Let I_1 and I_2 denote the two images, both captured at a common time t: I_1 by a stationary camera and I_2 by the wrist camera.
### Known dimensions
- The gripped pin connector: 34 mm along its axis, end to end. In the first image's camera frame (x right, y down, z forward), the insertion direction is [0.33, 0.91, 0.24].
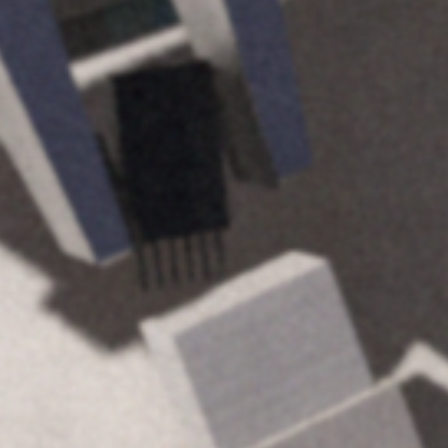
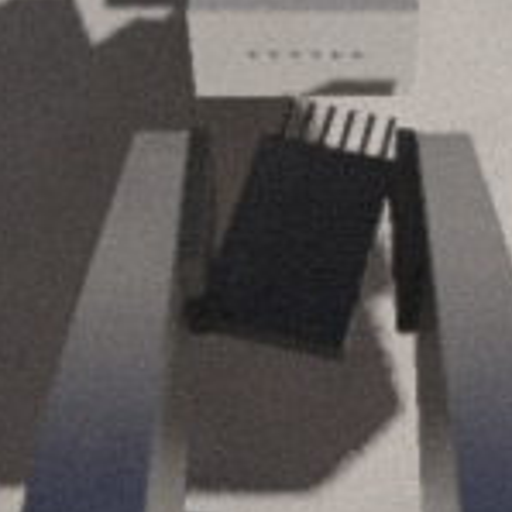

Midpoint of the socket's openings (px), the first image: (233, 292)
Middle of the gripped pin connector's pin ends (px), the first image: (183, 283)
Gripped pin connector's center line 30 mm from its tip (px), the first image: (160, 90)
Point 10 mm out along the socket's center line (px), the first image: (210, 232)
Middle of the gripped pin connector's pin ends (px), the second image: (342, 109)
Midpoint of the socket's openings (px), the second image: (303, 55)
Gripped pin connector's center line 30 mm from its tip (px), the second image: (278, 309)
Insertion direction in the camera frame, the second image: [0.00, -0.79, 0.61]
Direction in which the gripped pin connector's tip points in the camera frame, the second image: [0.25, -0.76, 0.60]
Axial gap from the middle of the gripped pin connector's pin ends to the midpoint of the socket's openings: 2.9 mm
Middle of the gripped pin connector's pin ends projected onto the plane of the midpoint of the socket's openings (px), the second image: (342, 92)
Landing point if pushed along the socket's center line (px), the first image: (190, 300)
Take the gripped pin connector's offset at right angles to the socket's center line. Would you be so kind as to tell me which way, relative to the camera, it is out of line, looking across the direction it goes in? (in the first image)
Away from the camera
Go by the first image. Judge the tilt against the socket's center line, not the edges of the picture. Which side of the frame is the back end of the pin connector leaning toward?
Right
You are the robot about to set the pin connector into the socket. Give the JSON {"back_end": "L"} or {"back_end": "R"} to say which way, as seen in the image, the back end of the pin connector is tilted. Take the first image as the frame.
{"back_end": "R"}
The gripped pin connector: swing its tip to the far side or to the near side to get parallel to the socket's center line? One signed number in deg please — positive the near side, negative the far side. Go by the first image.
-3
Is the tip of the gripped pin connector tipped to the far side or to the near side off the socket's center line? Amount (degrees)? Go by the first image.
Near side, 3°
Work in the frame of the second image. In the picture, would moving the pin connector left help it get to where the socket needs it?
Yes
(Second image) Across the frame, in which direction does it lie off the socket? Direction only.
right
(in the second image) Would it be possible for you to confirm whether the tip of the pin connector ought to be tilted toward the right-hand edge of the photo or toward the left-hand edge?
It ought to be tilted toward the left-hand edge.
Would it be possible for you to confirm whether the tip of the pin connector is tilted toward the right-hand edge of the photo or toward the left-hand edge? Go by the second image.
It is tilted toward the right-hand edge.
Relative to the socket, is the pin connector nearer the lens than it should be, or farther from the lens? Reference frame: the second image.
Farther
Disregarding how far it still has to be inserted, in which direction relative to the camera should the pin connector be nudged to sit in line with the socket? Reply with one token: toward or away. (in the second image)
toward
